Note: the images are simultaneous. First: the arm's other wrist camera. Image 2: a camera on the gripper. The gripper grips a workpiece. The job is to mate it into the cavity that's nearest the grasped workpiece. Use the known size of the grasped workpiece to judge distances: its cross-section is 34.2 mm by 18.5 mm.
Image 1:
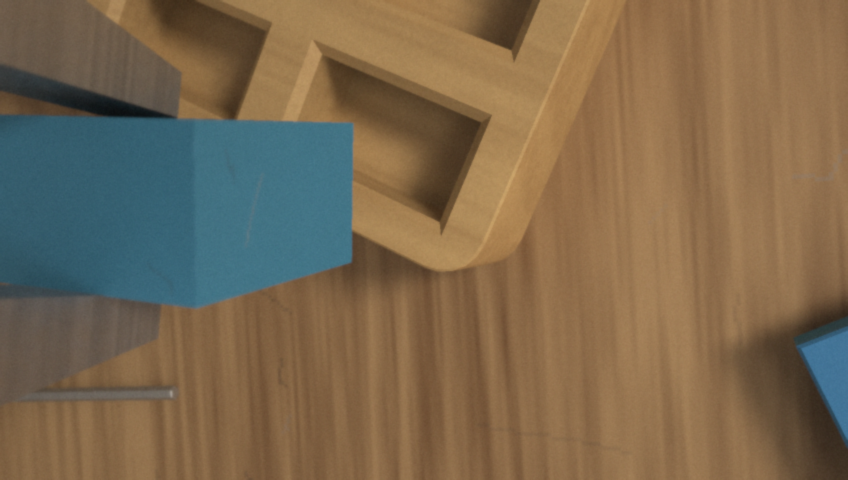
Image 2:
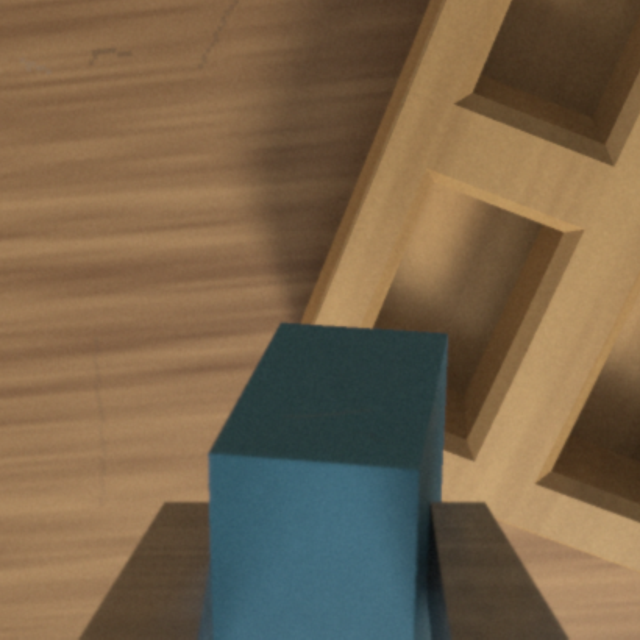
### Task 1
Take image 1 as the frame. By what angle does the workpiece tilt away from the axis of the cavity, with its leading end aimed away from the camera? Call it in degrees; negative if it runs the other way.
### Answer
-1
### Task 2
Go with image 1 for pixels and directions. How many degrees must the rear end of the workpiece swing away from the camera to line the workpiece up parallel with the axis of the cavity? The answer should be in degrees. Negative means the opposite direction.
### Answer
-1
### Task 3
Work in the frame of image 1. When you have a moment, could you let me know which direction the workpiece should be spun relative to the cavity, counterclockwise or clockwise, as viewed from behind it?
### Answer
Clockwise
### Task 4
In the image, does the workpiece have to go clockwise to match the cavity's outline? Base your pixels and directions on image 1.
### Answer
Yes.
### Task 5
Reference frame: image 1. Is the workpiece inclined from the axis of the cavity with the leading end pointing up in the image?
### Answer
Yes
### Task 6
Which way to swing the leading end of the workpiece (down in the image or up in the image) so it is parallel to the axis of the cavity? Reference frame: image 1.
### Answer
Down
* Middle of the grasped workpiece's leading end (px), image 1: [244, 186]
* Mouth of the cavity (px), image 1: [374, 135]
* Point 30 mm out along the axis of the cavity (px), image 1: [293, 118]
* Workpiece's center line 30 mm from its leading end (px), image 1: [80, 203]
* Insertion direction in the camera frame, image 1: [0.36, -0.03, 0.93]
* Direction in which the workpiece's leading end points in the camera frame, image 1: [0.39, -0.12, 0.91]
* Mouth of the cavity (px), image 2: [451, 320]
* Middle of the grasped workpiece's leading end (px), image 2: [361, 468]
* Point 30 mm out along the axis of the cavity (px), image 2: [455, 414]
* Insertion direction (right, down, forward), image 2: [0.05, -0.34, 0.94]
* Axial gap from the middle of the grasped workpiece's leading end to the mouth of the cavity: 43.4 mm
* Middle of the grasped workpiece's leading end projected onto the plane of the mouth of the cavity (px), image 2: [375, 322]
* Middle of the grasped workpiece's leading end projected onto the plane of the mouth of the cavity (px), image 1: [374, 193]
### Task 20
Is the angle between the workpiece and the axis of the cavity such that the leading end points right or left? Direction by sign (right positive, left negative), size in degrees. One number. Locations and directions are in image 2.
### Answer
5
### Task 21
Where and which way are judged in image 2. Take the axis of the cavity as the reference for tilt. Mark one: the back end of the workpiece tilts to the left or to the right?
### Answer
left
